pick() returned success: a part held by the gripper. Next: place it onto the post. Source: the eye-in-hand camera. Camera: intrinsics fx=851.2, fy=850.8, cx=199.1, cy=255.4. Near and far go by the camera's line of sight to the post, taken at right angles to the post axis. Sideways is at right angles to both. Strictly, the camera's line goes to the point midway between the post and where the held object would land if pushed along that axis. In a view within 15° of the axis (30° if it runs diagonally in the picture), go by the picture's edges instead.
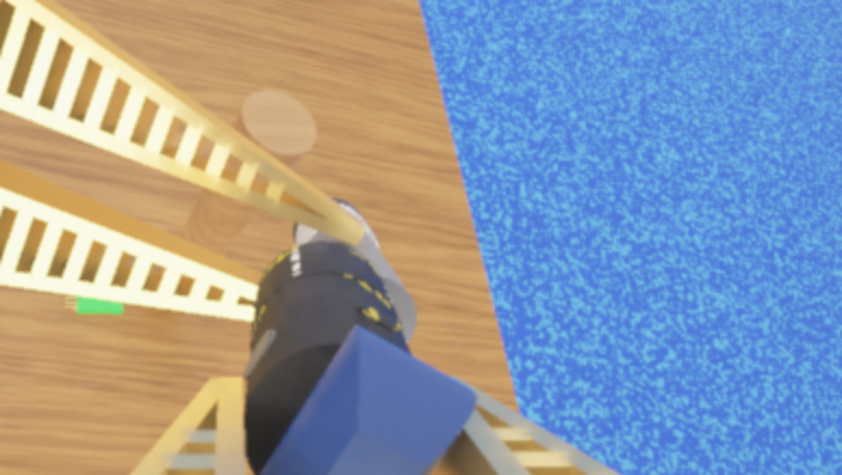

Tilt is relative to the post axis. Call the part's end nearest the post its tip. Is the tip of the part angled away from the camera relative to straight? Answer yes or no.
yes
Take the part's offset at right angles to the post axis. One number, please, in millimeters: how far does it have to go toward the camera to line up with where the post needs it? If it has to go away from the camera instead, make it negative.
-7 mm
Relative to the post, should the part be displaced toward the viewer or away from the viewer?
Away from the viewer
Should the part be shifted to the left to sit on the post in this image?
No
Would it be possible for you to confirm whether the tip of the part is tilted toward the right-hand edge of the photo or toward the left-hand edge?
It is tilted toward the right-hand edge.
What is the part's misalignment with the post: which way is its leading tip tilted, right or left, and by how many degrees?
Right, 3 degrees
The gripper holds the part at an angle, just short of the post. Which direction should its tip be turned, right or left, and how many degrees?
Left, 3 degrees
